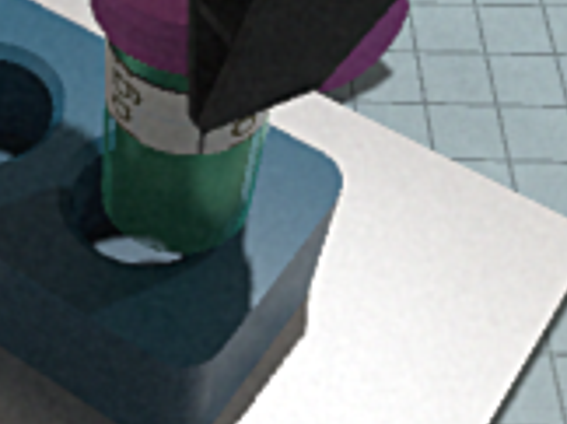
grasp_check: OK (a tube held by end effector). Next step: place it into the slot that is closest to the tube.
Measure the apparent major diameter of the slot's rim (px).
149 px

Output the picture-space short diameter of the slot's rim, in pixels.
119 px

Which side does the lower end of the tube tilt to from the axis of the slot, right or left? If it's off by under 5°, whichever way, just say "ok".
ok

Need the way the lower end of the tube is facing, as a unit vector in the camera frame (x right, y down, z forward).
[0.03, 0.56, 0.83]

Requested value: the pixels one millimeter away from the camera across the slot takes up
5.3

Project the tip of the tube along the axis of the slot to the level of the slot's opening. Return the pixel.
(175,206)

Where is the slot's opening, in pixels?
(144,194)

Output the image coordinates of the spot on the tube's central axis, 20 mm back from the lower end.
(186,107)

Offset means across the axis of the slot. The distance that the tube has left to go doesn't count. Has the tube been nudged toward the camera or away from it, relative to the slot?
Toward it

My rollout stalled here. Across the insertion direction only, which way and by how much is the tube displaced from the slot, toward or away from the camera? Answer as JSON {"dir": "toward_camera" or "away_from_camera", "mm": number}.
{"dir": "toward_camera", "mm": 1.7}

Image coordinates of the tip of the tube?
(176,195)

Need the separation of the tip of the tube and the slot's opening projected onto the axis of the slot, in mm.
2.7 mm
